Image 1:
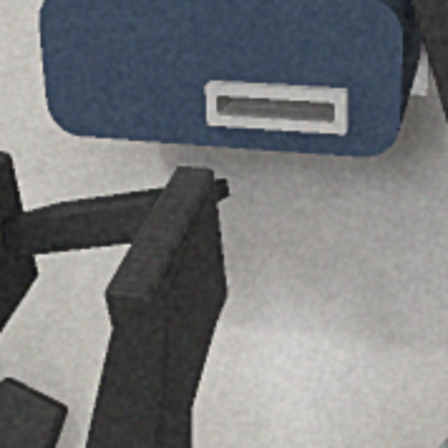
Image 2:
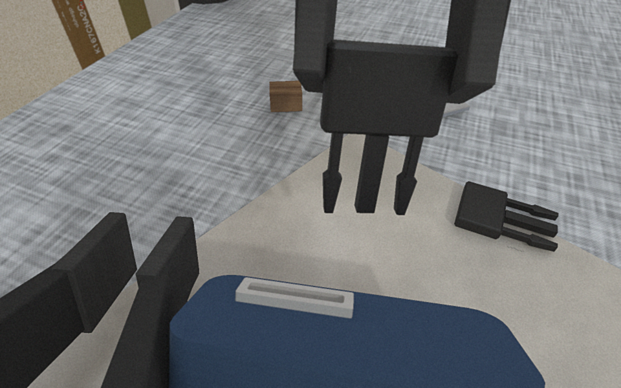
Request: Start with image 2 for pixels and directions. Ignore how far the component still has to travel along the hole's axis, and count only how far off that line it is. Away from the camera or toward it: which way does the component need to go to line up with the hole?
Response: toward
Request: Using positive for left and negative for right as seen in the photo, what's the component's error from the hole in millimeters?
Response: -16.7 mm
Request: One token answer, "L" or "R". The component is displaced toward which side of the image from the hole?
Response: R
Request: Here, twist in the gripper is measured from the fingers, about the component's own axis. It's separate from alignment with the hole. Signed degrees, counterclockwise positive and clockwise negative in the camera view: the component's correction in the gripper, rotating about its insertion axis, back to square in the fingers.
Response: -12°
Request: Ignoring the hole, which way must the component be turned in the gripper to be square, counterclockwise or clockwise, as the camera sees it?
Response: It must be turned clockwise in the gripper.
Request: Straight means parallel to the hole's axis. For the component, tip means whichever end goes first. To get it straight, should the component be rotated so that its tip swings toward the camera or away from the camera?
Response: Toward the camera
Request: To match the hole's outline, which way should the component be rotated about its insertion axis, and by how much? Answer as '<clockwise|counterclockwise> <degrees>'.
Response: clockwise 13
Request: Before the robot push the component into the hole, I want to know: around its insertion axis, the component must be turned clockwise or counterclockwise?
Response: Clockwise
